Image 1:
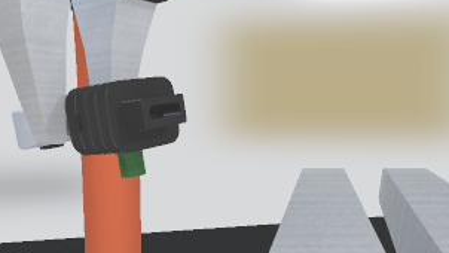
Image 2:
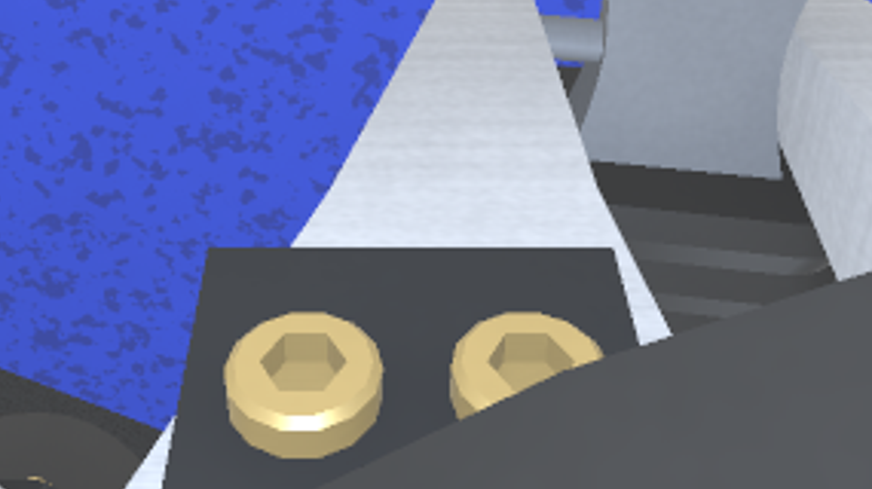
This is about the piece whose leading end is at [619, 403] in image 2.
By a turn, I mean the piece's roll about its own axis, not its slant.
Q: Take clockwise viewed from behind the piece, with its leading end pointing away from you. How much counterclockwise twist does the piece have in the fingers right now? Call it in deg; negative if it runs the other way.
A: -7.6
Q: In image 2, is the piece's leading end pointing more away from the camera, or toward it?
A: away
